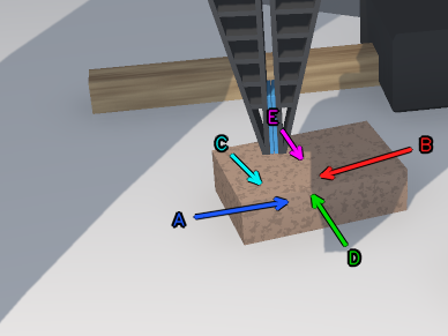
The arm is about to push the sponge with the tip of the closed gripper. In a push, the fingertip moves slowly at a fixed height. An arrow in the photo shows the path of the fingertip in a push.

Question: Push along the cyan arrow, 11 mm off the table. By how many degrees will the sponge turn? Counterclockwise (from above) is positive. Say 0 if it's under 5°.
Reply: 20
